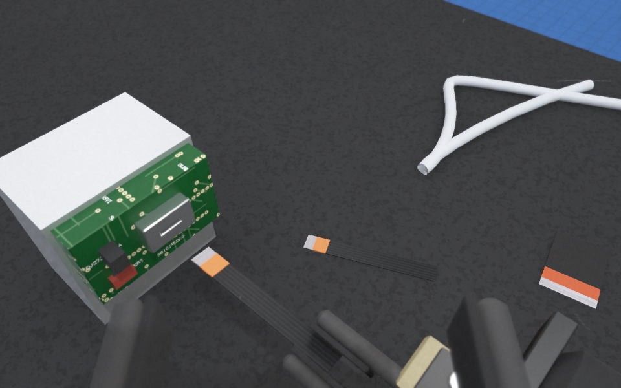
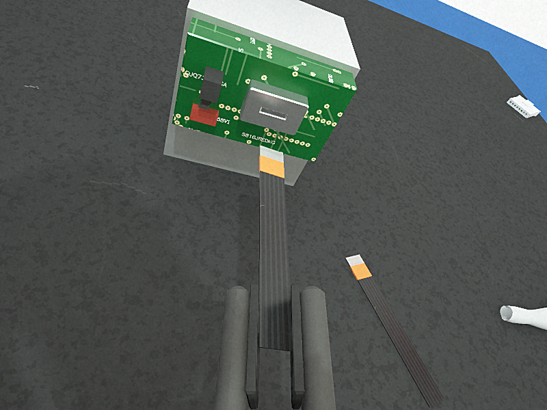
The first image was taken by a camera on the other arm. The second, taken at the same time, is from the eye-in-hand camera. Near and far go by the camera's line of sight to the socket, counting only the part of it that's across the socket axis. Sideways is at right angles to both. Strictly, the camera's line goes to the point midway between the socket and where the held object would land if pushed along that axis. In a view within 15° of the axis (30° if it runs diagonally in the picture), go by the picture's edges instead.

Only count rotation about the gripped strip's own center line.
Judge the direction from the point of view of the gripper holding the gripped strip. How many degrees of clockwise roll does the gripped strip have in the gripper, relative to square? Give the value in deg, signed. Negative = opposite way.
26
